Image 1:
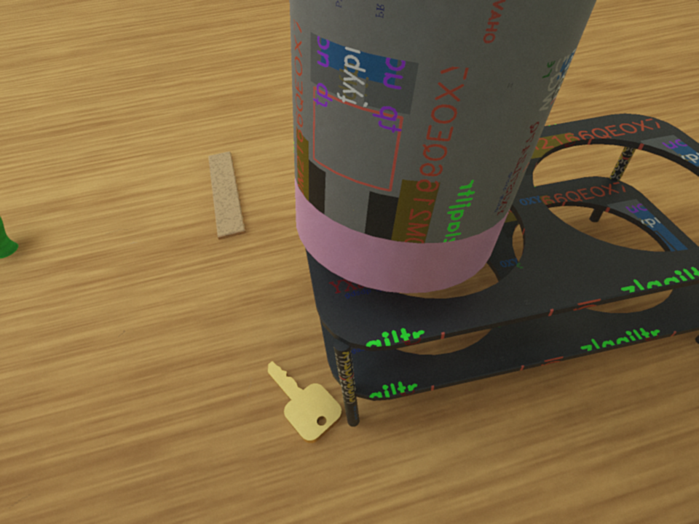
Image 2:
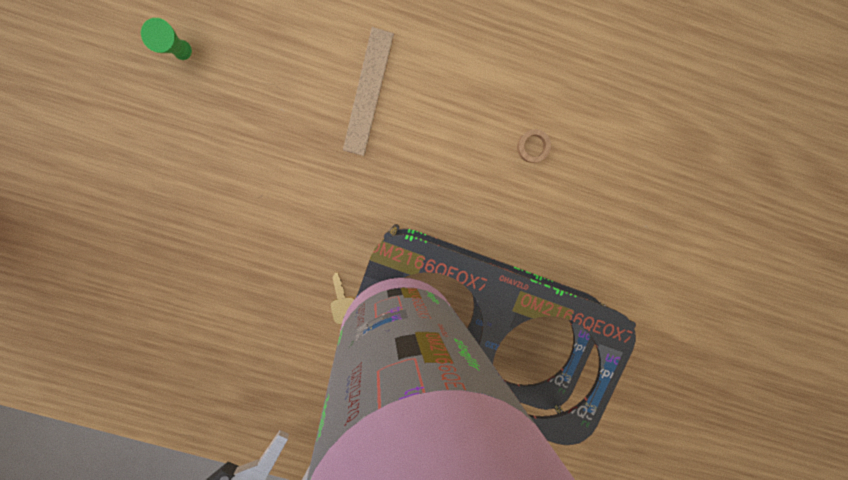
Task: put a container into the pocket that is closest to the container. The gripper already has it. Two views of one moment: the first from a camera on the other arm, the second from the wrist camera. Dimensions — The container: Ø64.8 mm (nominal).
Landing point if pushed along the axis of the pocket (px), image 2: [400, 327]
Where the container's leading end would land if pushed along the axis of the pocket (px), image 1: [393, 242]
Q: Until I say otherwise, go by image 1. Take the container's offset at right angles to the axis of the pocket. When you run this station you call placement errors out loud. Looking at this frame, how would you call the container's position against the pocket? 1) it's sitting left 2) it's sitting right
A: 1
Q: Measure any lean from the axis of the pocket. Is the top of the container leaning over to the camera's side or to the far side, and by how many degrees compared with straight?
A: To the far side, 5 degrees.
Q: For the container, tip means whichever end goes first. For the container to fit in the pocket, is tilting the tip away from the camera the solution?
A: Yes
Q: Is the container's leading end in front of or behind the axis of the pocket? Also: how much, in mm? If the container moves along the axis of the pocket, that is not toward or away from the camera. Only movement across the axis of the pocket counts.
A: In front, 10.1 mm
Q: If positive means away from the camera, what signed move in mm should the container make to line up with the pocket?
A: +10.1 mm
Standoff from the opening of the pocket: 8.9 mm
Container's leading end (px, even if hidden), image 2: [399, 333]
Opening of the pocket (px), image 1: [429, 224]
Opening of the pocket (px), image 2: [427, 327]
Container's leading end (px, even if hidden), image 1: [393, 224]
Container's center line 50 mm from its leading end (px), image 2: [409, 381]
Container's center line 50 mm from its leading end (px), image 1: [421, 69]
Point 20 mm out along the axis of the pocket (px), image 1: [433, 180]
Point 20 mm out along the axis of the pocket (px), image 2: [428, 341]
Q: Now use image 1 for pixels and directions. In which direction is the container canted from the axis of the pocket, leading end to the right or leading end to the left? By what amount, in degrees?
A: Left, 7°
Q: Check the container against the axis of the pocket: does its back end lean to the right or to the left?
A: Right
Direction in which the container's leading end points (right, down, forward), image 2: [-0.17, -0.14, 0.98]
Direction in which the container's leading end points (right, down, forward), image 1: [-0.07, 0.71, 0.70]
